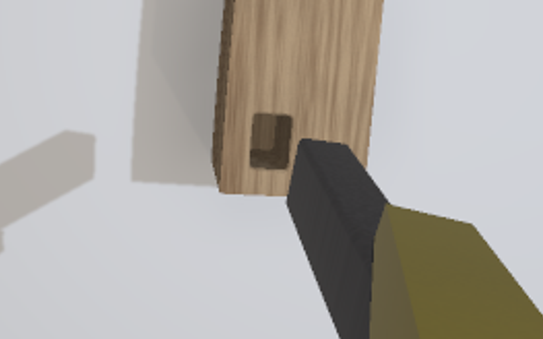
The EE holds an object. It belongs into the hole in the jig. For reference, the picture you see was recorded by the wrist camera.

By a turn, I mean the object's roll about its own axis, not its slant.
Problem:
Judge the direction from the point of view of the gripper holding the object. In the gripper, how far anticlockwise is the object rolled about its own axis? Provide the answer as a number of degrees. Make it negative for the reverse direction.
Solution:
0
